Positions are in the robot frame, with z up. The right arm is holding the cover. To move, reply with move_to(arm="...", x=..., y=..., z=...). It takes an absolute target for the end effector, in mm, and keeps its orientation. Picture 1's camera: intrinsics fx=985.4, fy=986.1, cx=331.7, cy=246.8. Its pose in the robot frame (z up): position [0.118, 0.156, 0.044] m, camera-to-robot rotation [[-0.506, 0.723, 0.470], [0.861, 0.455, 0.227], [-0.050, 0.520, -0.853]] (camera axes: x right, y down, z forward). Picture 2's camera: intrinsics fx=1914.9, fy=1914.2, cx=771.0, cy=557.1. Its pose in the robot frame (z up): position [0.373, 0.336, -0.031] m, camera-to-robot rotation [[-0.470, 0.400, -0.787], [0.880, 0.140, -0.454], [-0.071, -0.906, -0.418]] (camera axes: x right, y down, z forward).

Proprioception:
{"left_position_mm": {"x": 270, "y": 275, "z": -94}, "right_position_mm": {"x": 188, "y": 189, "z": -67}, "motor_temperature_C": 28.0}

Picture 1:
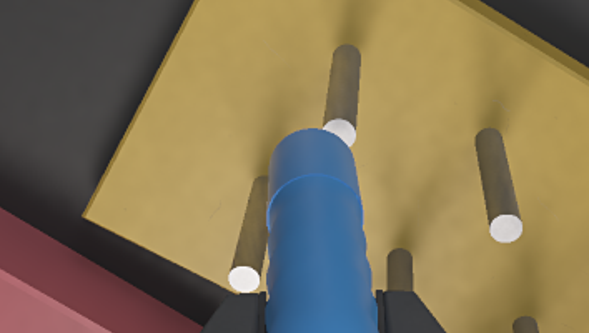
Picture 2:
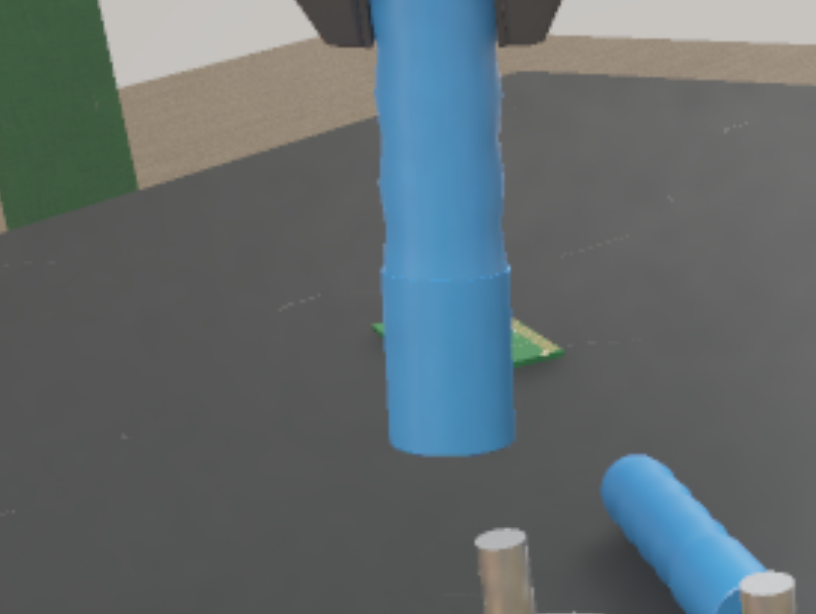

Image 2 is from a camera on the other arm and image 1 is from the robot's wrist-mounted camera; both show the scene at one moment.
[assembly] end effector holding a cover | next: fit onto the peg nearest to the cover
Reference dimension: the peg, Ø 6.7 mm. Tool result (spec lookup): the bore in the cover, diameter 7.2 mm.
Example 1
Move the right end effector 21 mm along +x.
move_to(arm="right", x=209, y=189, z=-67)
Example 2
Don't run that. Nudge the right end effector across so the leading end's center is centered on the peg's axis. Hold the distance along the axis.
move_to(arm="right", x=186, y=193, z=-67)
